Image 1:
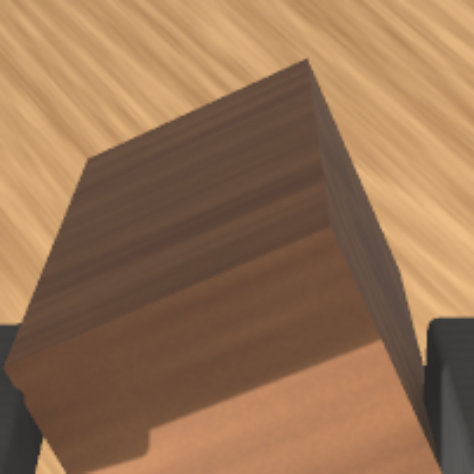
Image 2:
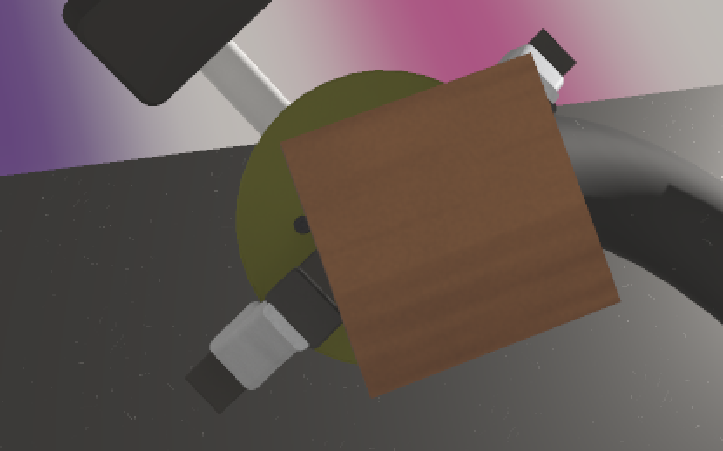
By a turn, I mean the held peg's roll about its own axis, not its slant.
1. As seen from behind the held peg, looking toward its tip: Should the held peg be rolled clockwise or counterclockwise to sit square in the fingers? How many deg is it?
clockwise, 24°
